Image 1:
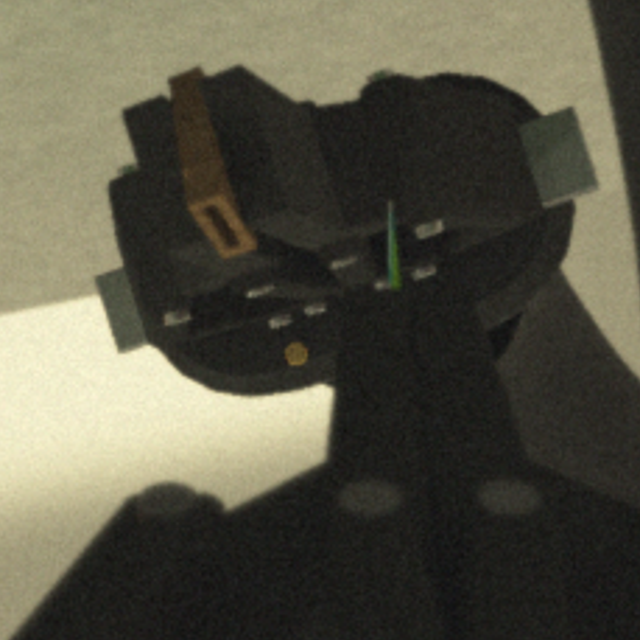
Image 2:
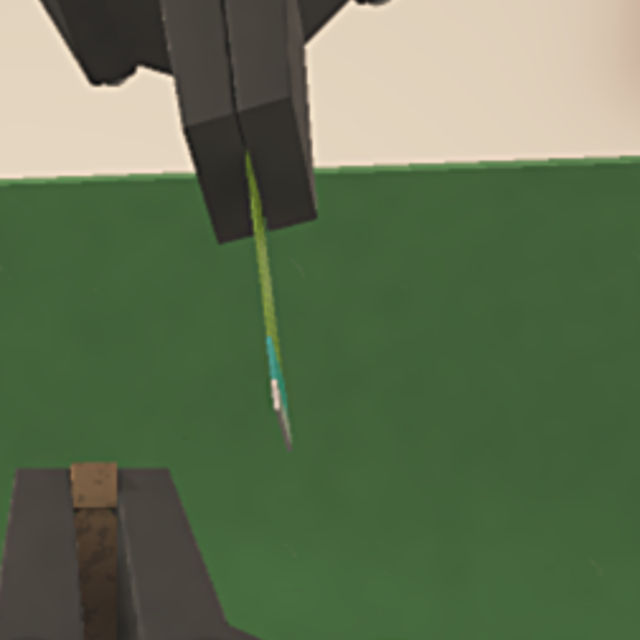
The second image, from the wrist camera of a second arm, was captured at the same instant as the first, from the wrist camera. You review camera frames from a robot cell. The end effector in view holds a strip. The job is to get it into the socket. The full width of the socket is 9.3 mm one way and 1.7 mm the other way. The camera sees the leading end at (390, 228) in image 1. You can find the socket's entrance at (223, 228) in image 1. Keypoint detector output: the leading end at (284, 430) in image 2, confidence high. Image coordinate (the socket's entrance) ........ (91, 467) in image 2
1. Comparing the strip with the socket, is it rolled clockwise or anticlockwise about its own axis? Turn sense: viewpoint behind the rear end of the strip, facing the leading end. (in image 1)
clockwise
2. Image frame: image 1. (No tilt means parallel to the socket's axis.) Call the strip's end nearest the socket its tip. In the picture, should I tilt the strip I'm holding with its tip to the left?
Yes
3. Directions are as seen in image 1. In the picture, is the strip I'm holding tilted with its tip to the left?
No
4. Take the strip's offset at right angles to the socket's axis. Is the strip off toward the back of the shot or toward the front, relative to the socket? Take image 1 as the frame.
Toward the back
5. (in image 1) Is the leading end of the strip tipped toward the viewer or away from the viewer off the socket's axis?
away
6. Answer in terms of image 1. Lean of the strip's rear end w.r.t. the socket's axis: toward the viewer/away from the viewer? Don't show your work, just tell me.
toward
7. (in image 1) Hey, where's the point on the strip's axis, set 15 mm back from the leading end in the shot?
(395, 275)
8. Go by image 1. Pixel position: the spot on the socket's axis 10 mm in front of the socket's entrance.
(233, 288)
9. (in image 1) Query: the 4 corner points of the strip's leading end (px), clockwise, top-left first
(389, 200), (392, 200), (391, 256), (388, 256)
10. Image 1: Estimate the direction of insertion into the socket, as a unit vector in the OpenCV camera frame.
[-0.18, -0.86, 0.49]
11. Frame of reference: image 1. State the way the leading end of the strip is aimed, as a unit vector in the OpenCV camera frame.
[0.00, -0.52, 0.85]
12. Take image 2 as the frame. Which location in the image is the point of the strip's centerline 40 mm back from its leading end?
(252, 173)
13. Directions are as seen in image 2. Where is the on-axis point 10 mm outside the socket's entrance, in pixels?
(91, 380)
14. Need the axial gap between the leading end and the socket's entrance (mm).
3.3 mm
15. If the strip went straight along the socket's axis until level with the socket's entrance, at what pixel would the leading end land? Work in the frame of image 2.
(283, 461)
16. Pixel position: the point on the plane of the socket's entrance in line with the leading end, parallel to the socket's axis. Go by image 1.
(385, 209)
